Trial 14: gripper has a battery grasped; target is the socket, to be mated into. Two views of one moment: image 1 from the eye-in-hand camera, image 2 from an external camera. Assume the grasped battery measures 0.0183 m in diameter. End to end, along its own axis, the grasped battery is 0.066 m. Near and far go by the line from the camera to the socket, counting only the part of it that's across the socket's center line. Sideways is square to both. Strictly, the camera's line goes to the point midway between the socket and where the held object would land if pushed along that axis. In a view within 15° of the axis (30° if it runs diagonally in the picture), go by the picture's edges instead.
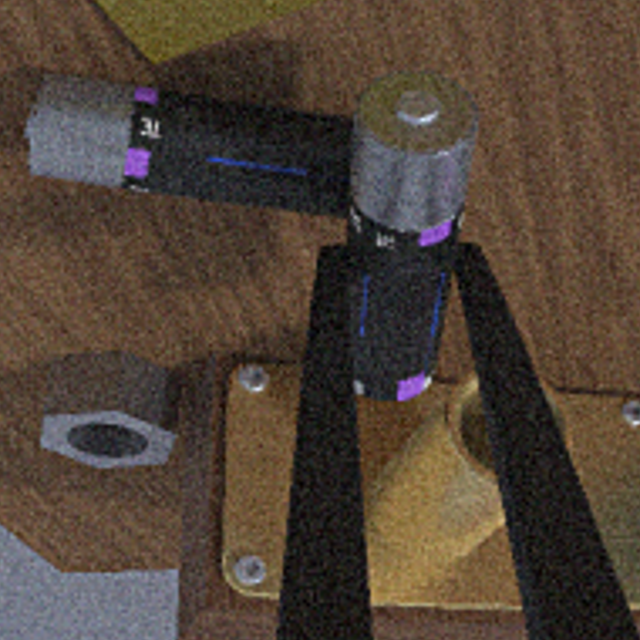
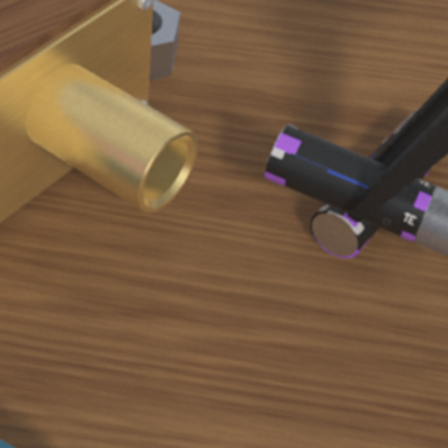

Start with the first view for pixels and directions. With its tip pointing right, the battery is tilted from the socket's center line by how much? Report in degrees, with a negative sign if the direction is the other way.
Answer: 15
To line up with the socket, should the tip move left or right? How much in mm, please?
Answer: Right, 26.4 mm
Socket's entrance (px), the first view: (511, 424)
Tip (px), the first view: (387, 361)
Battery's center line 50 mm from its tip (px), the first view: (409, 180)
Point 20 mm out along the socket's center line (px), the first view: (553, 379)
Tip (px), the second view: (275, 150)
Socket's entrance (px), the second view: (169, 172)
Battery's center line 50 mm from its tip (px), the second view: (428, 215)
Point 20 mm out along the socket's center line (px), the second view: (222, 204)
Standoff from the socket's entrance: 16.8 mm
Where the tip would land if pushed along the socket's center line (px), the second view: (232, 126)
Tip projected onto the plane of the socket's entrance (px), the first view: (359, 400)
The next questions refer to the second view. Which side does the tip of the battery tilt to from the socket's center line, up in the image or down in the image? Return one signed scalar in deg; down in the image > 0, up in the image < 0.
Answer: 7
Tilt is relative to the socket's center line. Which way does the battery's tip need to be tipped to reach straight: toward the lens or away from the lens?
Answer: Away from the lens, by 14°.
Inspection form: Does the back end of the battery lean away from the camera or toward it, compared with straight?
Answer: The back end leans 14° away from the camera.
